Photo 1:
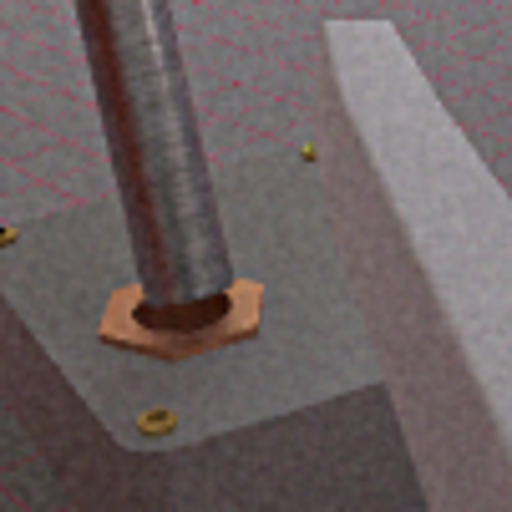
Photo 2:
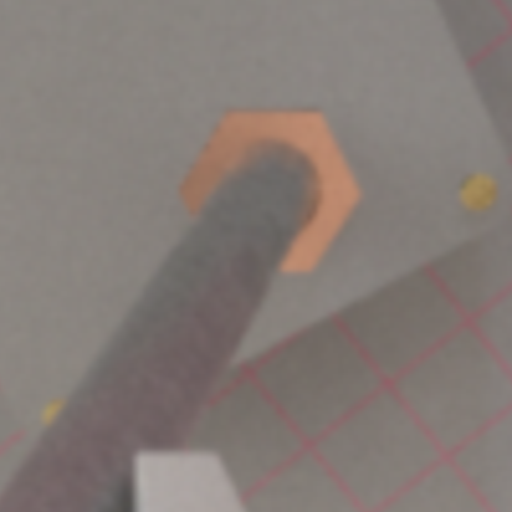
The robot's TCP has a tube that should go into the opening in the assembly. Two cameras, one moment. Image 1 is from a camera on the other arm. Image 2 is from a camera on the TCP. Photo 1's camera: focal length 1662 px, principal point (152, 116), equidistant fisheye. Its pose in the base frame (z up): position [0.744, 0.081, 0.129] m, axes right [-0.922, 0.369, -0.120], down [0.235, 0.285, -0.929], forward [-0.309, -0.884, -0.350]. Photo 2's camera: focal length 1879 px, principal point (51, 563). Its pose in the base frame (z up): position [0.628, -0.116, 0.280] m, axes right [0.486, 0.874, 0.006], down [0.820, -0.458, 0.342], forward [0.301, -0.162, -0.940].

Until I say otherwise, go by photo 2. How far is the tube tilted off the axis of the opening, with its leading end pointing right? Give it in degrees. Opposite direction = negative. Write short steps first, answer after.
Leading end at (271, 185)
50 mm back along its center line: (188, 321)
If it were straight, that would be at (325, 256)
The difference has a component of 131.7 px left
At about 9.14 px/mm, that's 131.7 / 9.14 = 14.4 mm
Its rear end leans asin(14.4 / 50) = 17° that way, so its leading end points right
Answer: 17

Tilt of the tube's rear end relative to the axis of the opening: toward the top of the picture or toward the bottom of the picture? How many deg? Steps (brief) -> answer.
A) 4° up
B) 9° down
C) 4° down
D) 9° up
Leading end at (271, 185)
50 mm back along its center line: (188, 321)
If it were straight, that would be at (325, 256)
The difference has a component of 70.2 px toward the bottom of the picture
At about 9.06 px/mm, that's 70.2 / 9.06 = 7.7 mm
Its rear end leans asin(7.7 / 50) = 9° that way, so its leading end points toward the top of the picture
Answer: B
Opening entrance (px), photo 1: (182, 308)
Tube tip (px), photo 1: (190, 293)
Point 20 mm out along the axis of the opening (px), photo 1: (165, 173)
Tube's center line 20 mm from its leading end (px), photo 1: (156, 149)
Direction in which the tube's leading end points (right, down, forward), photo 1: [0.23, 0.97, 0.04]
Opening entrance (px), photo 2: (270, 192)
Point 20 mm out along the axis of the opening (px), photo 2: (288, 218)
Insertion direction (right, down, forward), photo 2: [-0.01, -0.34, 0.94]
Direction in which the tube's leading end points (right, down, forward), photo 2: [0.28, -0.47, 0.84]
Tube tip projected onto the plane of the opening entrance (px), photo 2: (270, 182)
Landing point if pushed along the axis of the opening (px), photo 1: (192, 307)

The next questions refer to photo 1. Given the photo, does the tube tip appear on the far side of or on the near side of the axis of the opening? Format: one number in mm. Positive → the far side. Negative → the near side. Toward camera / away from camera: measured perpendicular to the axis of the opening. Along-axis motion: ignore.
-0.2

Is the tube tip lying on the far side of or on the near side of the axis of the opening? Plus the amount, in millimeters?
0.2 mm to the near side
